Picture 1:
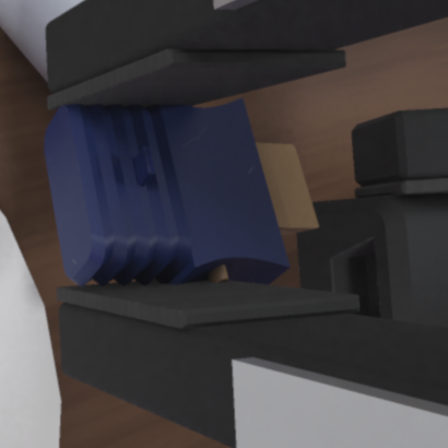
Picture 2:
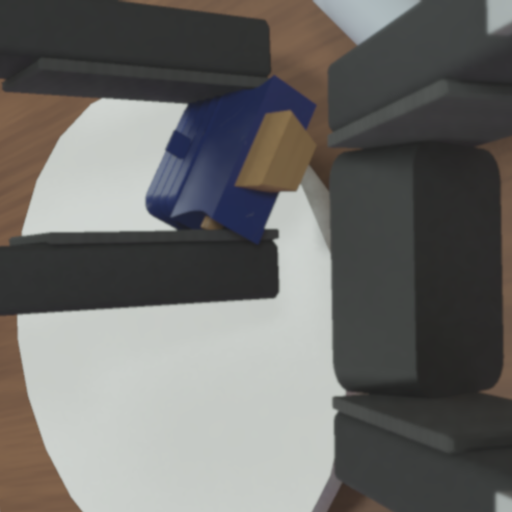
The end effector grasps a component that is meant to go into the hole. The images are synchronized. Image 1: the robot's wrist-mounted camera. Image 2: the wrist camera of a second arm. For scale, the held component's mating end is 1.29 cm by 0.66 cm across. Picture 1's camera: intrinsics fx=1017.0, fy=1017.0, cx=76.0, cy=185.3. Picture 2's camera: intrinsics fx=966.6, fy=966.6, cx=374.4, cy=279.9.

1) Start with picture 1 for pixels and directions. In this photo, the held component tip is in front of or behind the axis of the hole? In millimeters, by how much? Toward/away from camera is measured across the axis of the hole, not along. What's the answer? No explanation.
2.0 mm in front
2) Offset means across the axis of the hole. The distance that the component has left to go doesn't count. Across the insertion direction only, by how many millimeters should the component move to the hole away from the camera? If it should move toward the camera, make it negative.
+2.0 mm
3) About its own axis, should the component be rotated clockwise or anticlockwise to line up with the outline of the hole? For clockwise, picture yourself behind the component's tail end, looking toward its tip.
Clockwise
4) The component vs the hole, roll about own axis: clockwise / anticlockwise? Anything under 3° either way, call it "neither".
Anticlockwise
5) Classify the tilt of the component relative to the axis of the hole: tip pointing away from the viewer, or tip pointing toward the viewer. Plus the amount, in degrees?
11.1° toward
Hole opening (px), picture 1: [354, 291]
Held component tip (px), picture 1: [295, 196]
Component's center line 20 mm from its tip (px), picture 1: [165, 193]
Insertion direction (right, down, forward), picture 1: [0.83, -0.03, 0.55]
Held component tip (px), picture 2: [292, 157]
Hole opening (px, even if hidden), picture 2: [359, 246]
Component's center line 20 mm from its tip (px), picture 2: [226, 162]
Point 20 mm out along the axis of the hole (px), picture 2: [265, 251]
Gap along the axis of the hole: 12.1 mm
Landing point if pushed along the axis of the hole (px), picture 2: [351, 150]
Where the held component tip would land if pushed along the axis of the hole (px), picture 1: [354, 193]
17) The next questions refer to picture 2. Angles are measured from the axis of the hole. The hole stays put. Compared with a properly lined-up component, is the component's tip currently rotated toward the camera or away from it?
The tip is rotated 11.7° toward the camera.
